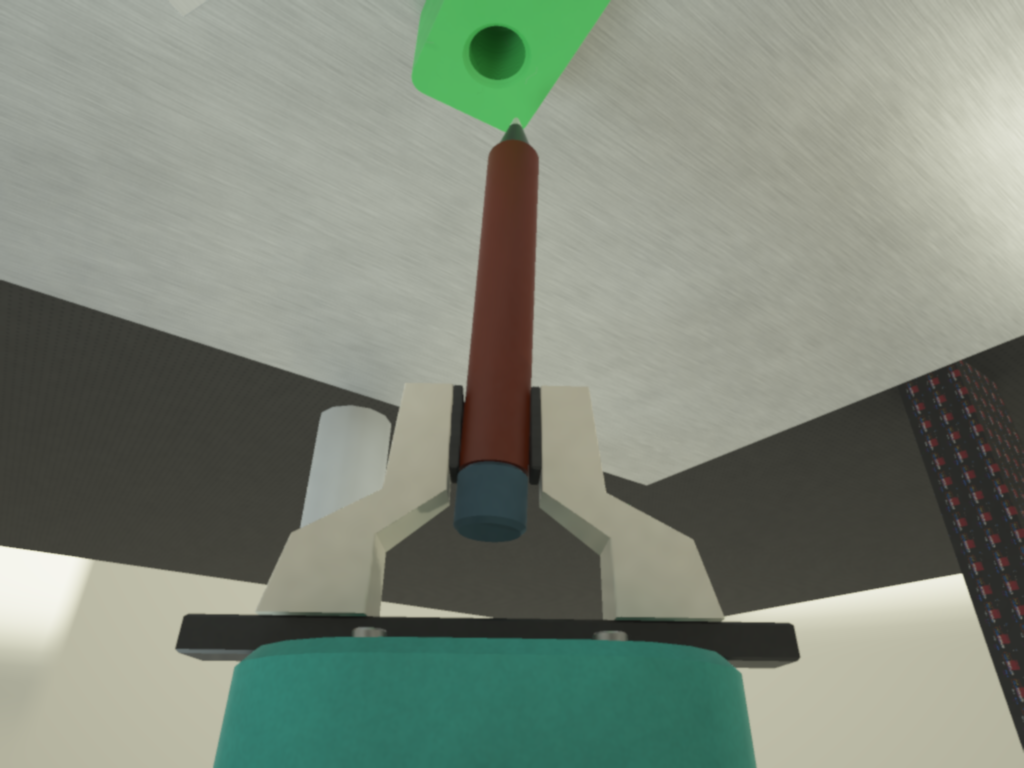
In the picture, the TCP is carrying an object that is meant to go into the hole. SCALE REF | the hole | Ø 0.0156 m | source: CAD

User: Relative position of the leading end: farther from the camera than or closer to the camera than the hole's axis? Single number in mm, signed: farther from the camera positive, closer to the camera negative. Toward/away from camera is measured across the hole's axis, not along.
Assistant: 9.7

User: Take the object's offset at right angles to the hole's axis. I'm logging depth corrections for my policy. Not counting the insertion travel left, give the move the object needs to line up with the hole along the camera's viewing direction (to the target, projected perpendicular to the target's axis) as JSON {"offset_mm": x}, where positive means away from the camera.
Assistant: {"offset_mm": -9.7}

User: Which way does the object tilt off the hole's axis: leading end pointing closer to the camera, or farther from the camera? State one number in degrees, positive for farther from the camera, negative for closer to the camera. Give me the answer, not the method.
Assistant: 0.0

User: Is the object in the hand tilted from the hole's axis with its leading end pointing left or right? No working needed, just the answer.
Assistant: Right

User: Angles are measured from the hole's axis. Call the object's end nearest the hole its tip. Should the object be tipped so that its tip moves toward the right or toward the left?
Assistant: Its tip should move toward the left.
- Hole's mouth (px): (497, 57)
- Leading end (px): (516, 119)
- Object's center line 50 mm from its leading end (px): (507, 257)
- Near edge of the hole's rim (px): (497, 29)
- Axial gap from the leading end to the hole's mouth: 13.0 mm
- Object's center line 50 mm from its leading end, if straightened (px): (514, 257)
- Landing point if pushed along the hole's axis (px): (516, 90)
